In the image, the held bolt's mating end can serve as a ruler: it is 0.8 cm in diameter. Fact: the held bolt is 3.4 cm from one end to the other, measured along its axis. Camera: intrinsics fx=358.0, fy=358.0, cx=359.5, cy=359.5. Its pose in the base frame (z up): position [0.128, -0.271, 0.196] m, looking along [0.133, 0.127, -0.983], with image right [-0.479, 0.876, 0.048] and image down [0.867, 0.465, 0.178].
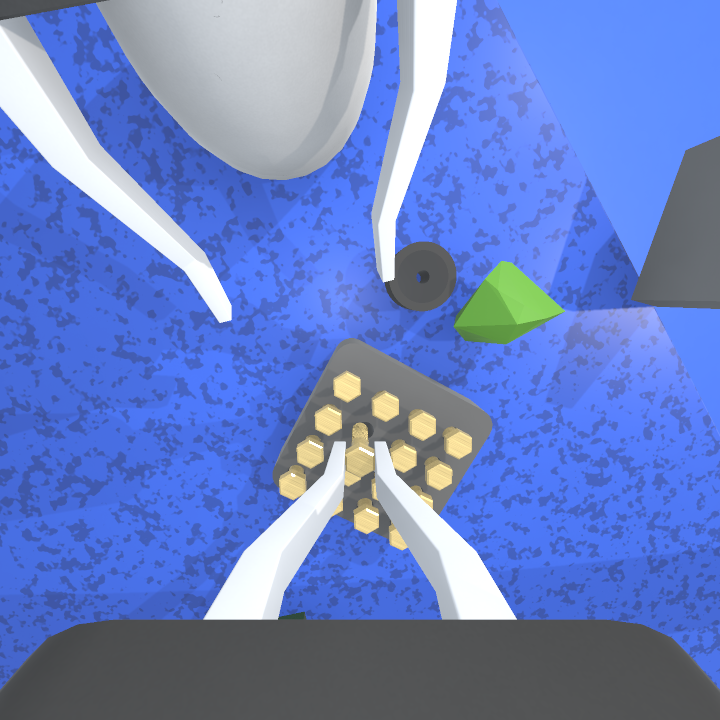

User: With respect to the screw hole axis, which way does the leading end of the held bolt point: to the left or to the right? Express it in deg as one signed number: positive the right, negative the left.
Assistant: +3
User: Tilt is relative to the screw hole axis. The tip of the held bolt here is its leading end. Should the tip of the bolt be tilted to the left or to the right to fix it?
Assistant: The tip should be tilted to the left.
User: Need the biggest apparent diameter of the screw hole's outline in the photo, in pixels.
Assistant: 18 px
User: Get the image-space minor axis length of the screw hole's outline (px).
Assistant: 17 px
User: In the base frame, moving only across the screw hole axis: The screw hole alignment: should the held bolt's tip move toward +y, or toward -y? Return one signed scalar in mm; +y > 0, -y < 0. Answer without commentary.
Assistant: +2.7
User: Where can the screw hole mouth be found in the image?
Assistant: (364, 430)
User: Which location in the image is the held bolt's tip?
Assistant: (359, 429)
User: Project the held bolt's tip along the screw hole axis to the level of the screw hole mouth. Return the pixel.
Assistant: (359, 428)
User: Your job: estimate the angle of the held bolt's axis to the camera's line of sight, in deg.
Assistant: 24°
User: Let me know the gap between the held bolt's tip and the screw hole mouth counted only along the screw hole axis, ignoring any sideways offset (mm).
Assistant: 0.7 mm
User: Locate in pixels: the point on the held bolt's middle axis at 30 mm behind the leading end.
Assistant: (359, 458)
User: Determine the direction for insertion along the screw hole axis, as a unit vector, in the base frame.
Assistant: [0.00, 0.00, -1.00]
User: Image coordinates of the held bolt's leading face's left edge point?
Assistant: (352, 430)
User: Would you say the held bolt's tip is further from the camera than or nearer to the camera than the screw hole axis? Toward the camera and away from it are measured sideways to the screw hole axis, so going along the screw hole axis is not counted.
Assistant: nearer
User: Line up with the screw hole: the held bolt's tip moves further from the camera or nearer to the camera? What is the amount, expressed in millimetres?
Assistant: further, 1.2 mm
